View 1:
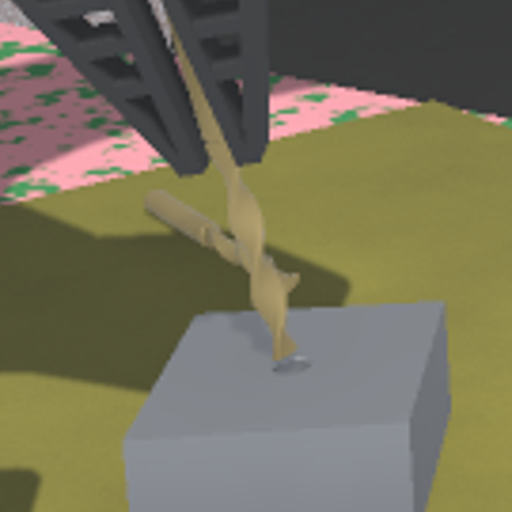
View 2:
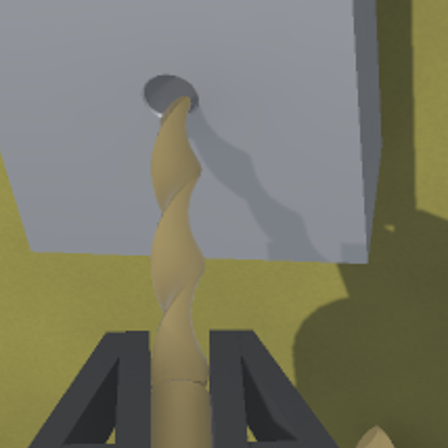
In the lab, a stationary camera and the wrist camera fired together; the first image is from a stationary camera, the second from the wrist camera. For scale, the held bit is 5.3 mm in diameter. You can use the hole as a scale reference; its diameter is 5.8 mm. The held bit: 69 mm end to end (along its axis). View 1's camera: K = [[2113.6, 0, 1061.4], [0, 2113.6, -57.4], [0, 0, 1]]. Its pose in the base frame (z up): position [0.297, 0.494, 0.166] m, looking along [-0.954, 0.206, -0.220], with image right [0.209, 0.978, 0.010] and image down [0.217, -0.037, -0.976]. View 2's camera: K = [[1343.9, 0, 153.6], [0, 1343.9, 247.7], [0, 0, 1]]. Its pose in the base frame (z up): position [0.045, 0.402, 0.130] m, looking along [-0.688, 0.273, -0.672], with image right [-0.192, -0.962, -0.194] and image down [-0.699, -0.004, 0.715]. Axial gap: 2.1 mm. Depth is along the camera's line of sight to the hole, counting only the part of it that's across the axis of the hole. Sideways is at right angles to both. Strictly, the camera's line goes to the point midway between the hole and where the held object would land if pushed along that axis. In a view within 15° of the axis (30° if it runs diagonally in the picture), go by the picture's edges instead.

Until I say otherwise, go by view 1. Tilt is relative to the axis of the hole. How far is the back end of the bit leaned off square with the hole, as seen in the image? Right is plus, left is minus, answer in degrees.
-11°
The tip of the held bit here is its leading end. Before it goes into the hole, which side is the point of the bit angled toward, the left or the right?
It's angled toward the right.
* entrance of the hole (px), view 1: (291, 366)
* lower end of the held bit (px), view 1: (285, 353)
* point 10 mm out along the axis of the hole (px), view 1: (287, 308)
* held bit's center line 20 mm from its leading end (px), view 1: (251, 240)
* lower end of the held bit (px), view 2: (175, 113)
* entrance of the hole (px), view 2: (170, 97)
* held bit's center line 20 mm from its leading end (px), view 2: (177, 247)
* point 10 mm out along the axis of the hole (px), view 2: (152, 159)
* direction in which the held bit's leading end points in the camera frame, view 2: [0.00, -0.72, 0.70]
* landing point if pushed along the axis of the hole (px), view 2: (178, 100)
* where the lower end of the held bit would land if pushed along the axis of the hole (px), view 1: (286, 365)
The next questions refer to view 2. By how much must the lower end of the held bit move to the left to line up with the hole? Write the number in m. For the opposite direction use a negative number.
0.0010
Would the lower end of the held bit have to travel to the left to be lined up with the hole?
yes
